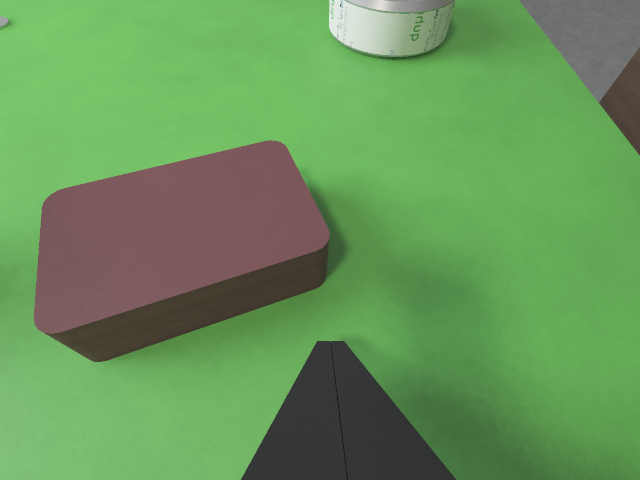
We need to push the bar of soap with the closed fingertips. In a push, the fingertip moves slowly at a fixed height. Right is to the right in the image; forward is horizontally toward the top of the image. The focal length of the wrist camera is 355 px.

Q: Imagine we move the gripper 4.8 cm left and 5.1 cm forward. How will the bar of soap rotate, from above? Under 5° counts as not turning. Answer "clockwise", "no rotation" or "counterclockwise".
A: counterclockwise
